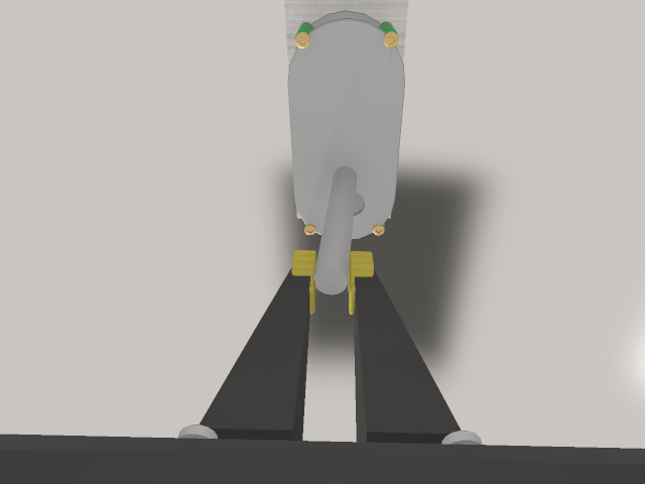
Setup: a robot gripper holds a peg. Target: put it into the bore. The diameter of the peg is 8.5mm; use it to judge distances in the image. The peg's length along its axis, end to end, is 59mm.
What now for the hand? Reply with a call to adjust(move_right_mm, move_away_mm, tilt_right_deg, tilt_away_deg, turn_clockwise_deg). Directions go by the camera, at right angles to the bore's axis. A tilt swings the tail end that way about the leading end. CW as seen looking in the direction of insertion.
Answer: adjust(1.7, 12.0, 4, 0, 0)
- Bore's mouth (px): [350, 204]
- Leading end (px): [345, 177]
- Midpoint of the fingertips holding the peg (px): [332, 262]
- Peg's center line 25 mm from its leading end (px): [340, 212]
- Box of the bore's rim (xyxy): [336, 191, 364, 216]
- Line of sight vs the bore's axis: 29.1°
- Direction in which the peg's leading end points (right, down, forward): [0.09, -0.57, 0.82]
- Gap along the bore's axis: 2 mm
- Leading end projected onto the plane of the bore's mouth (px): [345, 175]
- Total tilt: 4.2°
